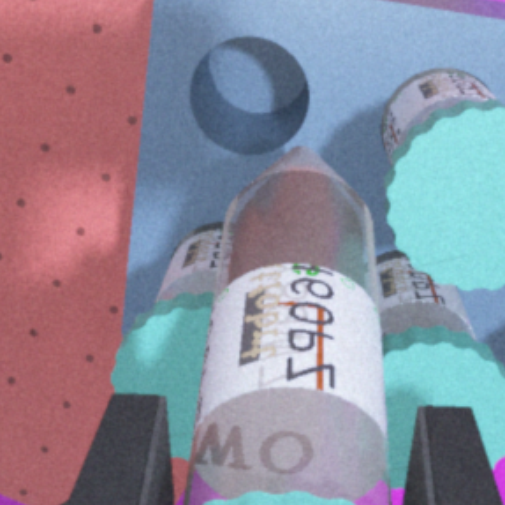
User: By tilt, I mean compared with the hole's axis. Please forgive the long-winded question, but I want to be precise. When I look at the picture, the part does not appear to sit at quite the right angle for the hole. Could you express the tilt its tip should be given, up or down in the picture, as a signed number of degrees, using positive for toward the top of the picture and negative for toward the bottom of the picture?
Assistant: -17°

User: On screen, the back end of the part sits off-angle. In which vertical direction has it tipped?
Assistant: Down

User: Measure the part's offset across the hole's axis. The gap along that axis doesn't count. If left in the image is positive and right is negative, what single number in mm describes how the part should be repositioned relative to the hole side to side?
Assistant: +12 mm

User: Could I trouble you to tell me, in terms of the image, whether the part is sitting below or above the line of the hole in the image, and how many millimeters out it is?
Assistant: Below, 6 mm
